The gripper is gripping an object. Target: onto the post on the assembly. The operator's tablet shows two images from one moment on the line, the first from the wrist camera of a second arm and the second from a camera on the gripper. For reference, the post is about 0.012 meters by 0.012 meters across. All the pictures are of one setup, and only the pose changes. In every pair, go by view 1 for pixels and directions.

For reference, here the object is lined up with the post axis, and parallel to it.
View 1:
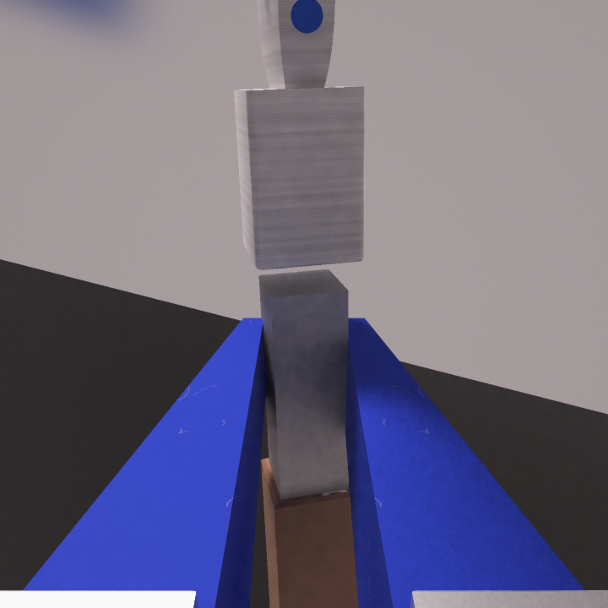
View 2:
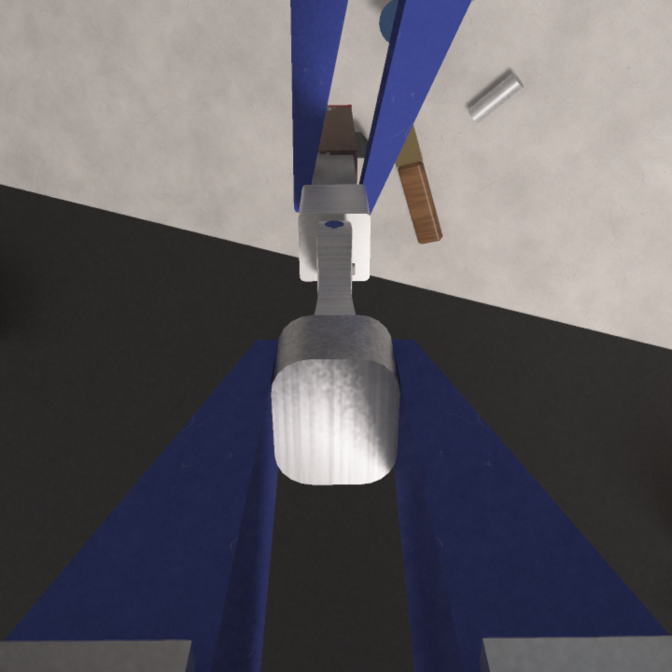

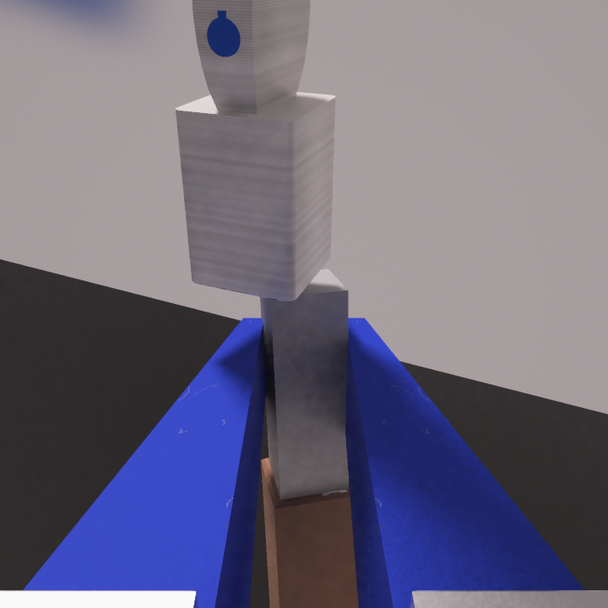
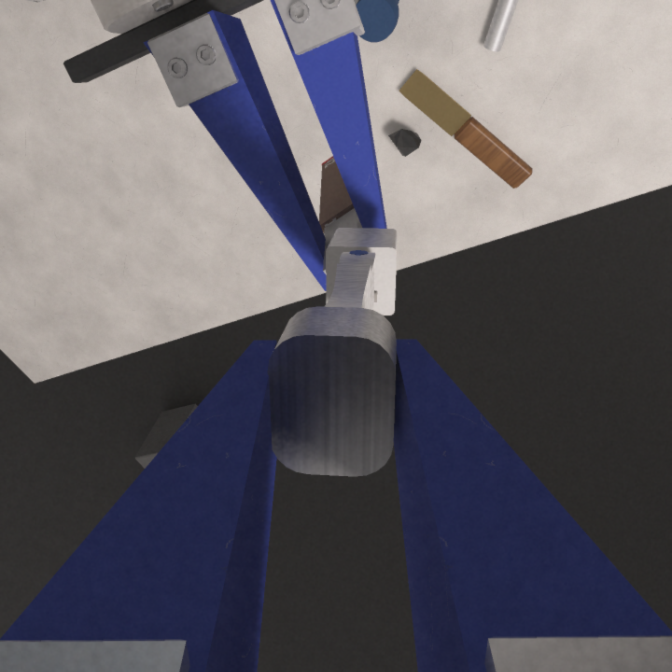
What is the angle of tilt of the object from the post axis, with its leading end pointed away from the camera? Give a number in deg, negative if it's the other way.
10.3
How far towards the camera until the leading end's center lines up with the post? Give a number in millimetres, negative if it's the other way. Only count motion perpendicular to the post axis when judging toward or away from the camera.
-4.8
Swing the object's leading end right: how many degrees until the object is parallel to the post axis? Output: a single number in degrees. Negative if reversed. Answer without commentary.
1.4
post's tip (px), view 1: (301, 282)
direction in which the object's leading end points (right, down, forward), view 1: [-0.01, 0.87, 0.50]

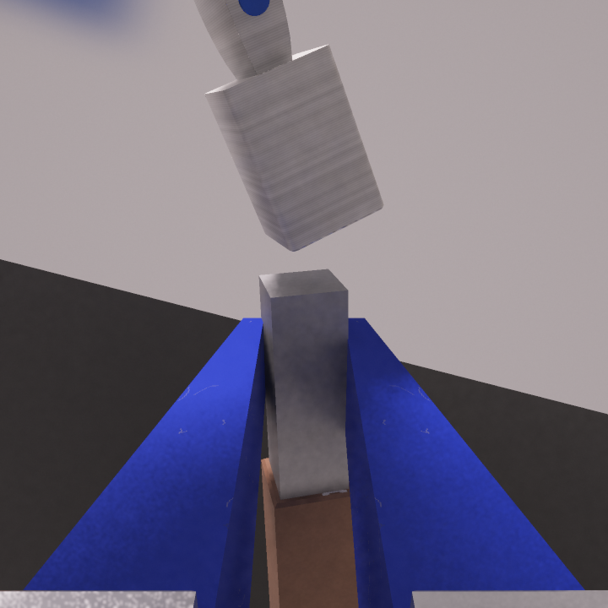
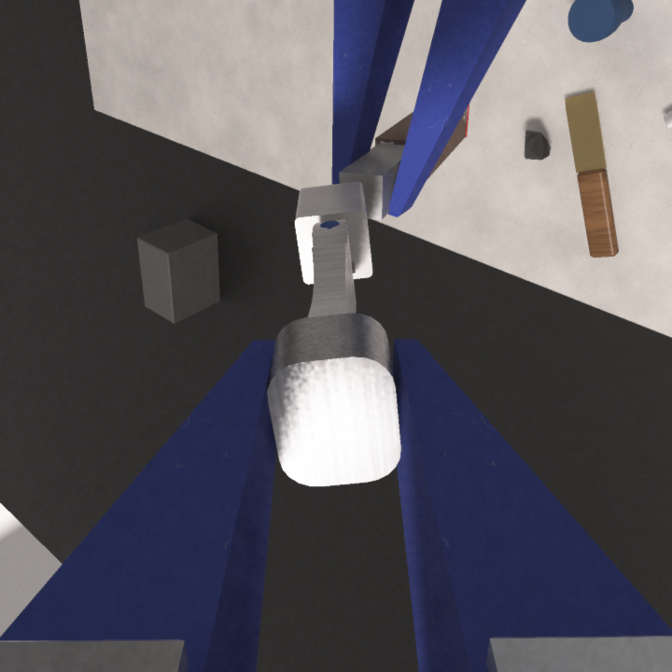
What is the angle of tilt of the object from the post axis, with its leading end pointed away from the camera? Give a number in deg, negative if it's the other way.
4.9
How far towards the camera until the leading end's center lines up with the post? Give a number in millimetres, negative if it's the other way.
3.7
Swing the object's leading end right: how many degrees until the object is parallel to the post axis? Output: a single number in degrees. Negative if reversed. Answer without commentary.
-19.6
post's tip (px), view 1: (301, 282)
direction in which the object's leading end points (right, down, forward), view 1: [0.36, 0.85, 0.39]

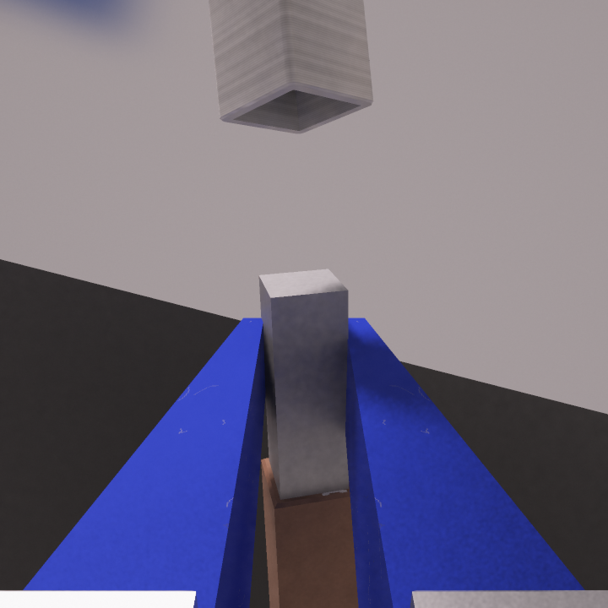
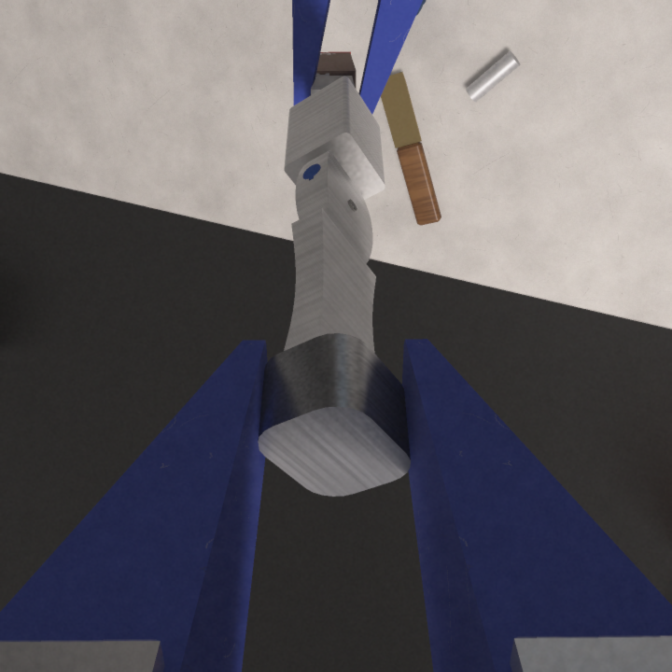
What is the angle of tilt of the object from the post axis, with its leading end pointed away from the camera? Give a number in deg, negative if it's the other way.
-20.2
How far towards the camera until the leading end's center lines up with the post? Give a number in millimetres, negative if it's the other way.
-2.3
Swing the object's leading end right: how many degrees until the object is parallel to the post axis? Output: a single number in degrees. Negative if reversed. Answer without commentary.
-3.9
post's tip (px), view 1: (301, 282)
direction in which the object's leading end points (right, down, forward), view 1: [0.10, 1.00, -0.01]

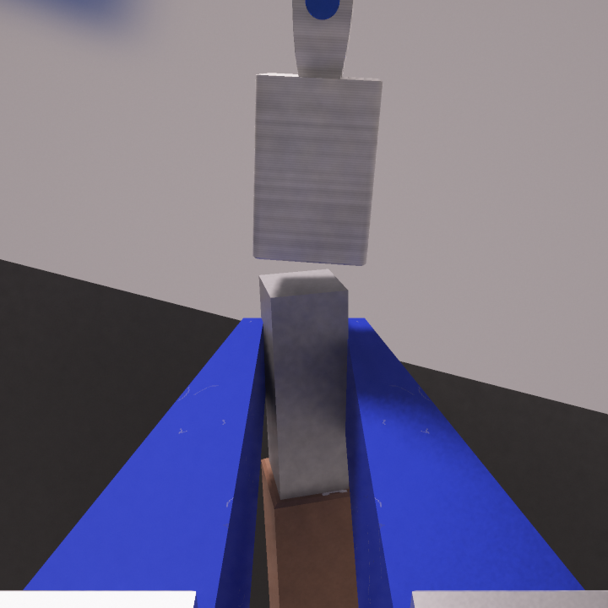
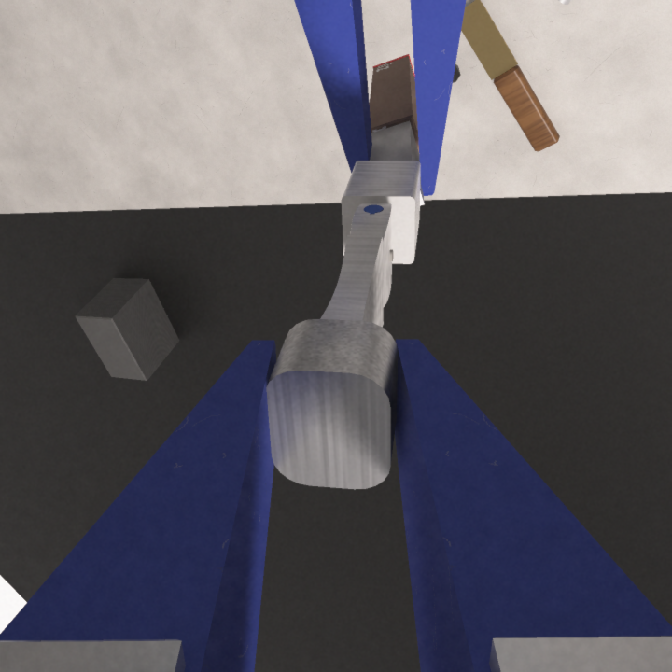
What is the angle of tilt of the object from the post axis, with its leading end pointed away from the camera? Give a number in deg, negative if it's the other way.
1.8
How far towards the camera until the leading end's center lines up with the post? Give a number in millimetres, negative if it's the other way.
-2.6
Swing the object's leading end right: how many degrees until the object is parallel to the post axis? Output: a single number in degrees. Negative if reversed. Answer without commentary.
4.4
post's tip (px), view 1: (301, 282)
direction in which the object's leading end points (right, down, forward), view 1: [-0.05, 0.93, 0.37]
